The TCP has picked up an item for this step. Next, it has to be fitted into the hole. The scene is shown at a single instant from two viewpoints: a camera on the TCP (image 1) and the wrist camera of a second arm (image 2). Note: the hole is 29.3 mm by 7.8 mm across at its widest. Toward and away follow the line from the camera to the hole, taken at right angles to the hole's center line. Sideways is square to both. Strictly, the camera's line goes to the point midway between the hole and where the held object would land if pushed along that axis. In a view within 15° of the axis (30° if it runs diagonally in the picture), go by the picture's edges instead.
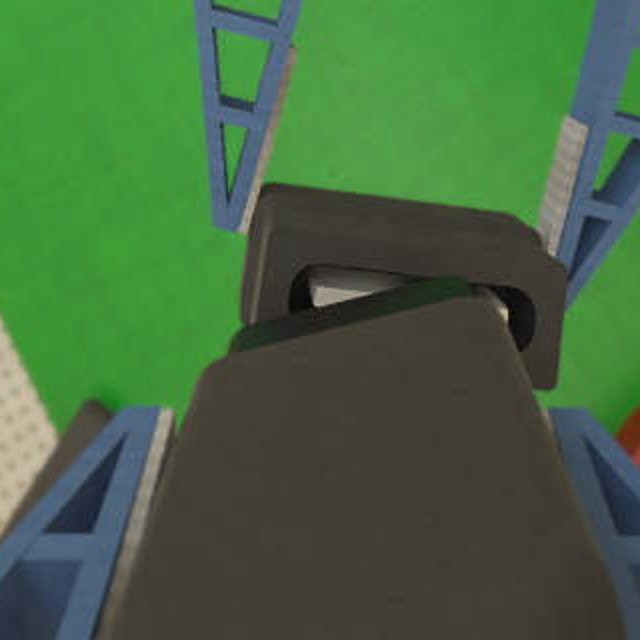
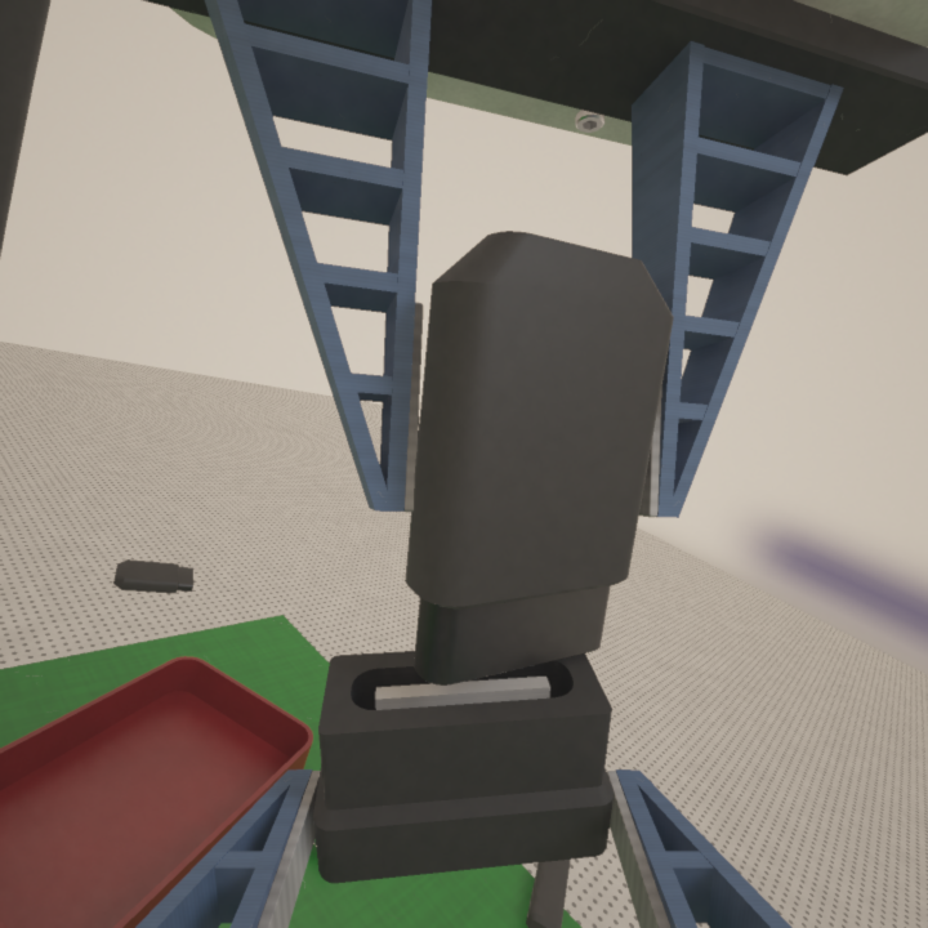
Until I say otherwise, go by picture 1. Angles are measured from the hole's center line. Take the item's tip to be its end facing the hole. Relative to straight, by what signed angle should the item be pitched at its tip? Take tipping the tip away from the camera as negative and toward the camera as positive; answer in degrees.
-1.9°
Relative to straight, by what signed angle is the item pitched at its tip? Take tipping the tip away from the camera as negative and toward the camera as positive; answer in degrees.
+1.9°
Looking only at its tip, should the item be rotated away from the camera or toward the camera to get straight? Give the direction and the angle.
Away from the camera, 1.9°
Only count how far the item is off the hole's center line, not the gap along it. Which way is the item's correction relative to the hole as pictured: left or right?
Right
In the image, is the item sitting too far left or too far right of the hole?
Left
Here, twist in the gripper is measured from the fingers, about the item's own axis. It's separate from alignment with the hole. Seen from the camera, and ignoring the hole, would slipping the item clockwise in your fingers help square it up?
Yes
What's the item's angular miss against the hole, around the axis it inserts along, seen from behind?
22.7 degrees counterclockwise
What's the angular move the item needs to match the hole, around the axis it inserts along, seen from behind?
22.7 degrees clockwise
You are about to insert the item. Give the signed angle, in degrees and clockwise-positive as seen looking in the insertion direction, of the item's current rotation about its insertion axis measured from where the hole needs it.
-22.7°
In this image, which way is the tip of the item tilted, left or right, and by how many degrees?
Right, 8.8 degrees
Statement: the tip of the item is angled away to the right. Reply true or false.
true
